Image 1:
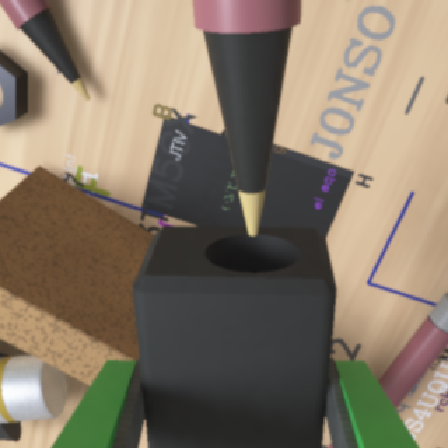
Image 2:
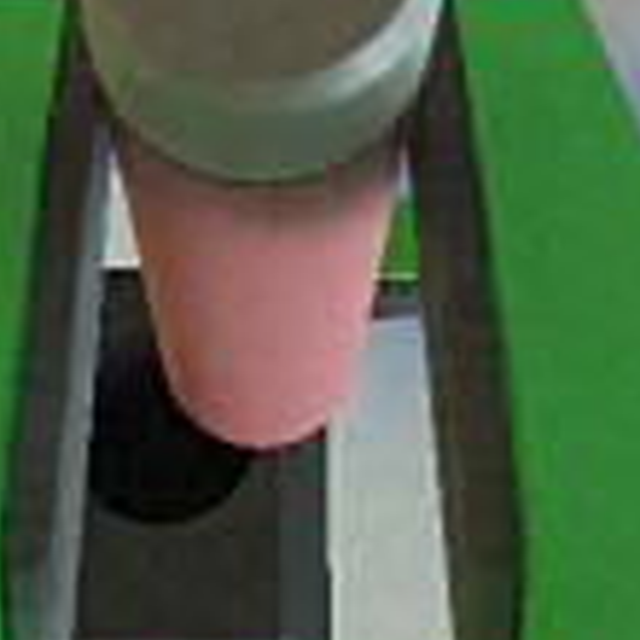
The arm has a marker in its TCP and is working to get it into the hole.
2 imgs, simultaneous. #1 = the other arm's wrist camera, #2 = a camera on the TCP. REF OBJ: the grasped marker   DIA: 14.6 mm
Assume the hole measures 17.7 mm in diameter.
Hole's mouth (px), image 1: [252, 252]
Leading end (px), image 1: [253, 233]
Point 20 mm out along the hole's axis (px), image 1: [254, 142]
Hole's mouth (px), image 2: [160, 424]
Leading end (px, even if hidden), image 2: [260, 406]
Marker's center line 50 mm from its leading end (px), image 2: [260, 302]
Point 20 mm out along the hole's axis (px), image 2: [134, 382]
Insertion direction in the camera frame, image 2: [0.08, 0.37, 0.93]
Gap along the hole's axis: 7.4 mm
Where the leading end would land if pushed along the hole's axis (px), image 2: [266, 420]
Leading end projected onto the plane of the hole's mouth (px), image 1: [252, 274]

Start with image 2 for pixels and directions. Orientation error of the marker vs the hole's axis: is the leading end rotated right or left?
Left

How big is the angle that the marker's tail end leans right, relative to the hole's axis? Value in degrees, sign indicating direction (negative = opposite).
4

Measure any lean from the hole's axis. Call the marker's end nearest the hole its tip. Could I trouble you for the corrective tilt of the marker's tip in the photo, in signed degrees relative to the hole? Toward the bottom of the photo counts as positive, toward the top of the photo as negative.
+2°

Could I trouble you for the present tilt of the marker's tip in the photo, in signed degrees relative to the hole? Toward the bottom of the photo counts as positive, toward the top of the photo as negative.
-2°

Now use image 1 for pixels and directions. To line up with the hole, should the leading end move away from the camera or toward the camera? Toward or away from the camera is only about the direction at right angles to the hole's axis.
Away
